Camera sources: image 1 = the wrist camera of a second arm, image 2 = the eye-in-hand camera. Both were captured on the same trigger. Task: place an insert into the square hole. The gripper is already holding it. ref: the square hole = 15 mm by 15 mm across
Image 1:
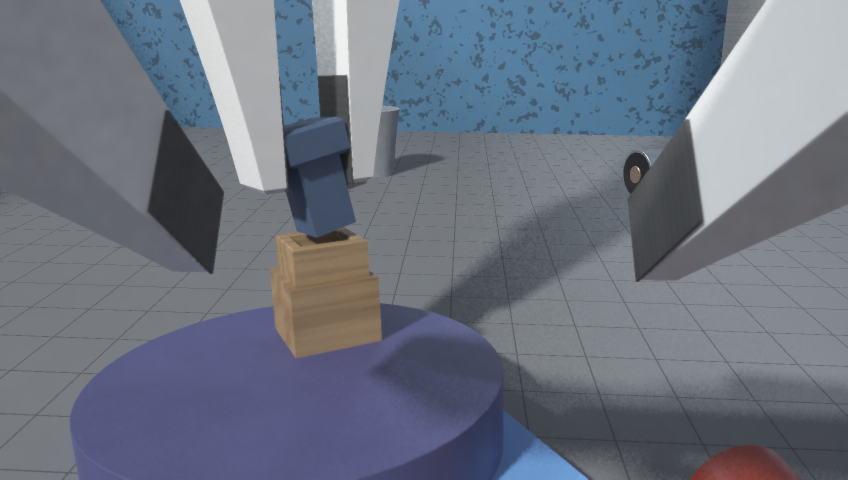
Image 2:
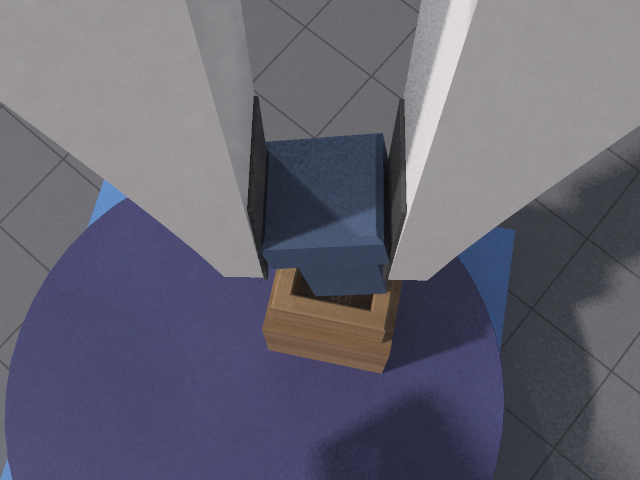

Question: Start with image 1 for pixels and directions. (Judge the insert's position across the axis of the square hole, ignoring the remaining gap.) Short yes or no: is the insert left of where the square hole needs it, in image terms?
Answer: No
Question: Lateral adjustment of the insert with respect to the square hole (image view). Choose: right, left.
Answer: Left
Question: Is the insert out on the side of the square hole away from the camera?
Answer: Yes
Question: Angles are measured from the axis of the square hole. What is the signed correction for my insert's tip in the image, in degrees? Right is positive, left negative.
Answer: -11°
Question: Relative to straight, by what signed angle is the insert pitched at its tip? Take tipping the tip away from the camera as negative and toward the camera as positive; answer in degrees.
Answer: -3°
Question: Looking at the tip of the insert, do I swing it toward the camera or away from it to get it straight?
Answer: Toward
